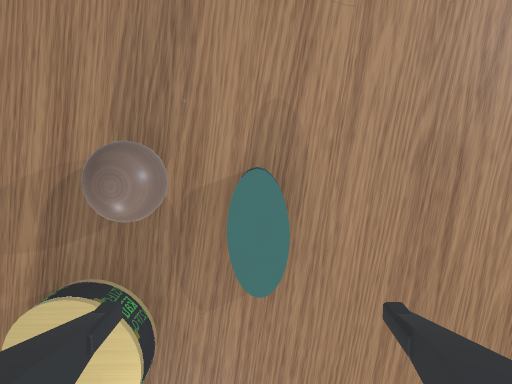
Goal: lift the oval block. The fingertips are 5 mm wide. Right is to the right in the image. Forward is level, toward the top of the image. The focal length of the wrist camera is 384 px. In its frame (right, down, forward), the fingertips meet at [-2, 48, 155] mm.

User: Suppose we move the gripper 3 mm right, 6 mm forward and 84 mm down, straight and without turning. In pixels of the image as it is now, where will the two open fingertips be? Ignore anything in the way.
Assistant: [175, 242] and [345, 242]

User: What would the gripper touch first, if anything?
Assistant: Nothing

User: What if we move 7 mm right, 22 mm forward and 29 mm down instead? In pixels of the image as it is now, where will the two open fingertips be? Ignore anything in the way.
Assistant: [157, 238] and [380, 238]

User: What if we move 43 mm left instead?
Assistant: [16, 309] and [274, 310]

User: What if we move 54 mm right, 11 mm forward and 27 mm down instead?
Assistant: [257, 264] and [483, 264]
